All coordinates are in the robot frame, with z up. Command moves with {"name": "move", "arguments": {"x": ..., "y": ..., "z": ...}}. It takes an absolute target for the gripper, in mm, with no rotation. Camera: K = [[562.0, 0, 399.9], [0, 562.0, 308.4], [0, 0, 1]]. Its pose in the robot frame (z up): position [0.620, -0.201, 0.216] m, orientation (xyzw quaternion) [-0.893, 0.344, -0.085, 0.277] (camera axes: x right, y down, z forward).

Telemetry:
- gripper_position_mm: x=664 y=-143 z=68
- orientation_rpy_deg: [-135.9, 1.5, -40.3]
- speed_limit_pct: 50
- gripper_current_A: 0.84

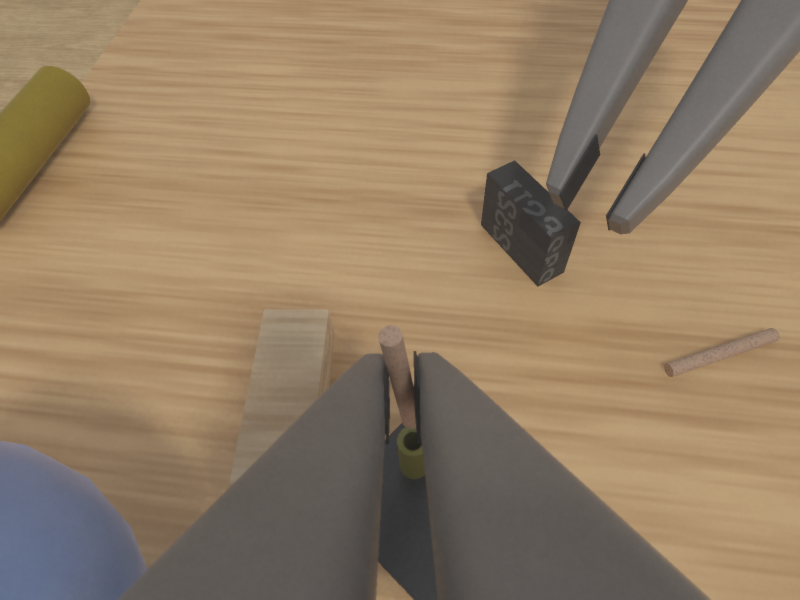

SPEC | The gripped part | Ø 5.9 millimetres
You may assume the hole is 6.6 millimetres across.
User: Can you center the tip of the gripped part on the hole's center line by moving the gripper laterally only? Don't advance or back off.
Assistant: {"name": "move", "arguments": {"x": 664, "y": -144, "z": 68}}
